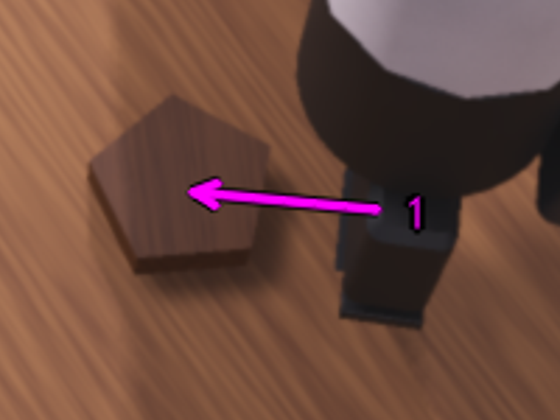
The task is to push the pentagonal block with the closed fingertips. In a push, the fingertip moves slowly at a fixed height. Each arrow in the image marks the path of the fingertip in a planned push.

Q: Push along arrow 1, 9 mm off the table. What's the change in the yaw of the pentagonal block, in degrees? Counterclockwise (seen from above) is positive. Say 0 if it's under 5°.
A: 0

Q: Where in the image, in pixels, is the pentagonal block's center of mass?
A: (182, 189)

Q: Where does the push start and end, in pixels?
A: From (376, 209) to (194, 192)
